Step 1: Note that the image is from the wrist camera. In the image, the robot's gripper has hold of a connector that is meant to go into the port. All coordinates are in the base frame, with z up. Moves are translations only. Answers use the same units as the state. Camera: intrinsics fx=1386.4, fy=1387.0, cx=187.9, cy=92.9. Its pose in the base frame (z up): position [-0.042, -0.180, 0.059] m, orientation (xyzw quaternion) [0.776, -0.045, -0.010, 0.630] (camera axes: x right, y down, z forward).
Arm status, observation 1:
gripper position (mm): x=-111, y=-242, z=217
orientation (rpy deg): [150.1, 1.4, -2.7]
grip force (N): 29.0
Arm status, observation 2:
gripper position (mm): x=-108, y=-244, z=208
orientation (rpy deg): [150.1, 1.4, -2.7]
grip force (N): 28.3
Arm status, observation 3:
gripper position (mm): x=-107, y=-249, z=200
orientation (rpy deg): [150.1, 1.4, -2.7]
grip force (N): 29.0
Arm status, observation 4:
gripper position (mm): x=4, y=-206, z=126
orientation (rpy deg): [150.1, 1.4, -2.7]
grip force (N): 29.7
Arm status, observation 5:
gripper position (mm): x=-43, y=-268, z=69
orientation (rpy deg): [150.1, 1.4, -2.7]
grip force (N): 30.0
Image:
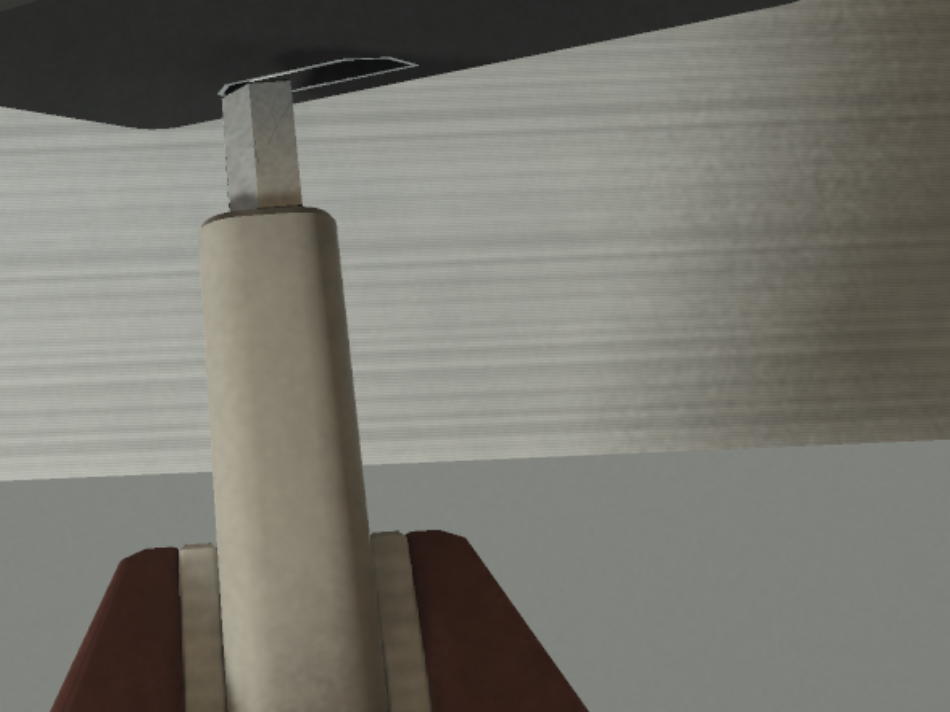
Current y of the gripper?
-268 mm
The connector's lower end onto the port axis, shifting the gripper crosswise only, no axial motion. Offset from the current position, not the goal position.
x=4, y=-5, z=0
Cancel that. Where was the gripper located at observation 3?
x=-107, y=-249, z=200
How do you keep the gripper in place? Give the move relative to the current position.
x=0, y=0, z=0
